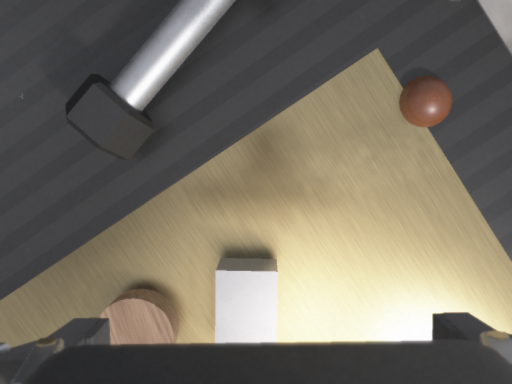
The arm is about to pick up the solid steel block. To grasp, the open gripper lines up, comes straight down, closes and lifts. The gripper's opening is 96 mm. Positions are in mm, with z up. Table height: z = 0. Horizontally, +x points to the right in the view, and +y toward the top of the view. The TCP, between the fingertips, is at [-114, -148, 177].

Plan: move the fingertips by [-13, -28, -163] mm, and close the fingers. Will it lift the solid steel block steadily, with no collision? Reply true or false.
true

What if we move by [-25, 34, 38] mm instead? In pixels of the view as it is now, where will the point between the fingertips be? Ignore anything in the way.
[154, 253]

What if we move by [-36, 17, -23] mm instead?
[164, 261]

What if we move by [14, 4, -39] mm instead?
[306, 285]

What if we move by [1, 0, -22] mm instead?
[271, 310]

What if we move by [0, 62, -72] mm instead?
[268, 133]
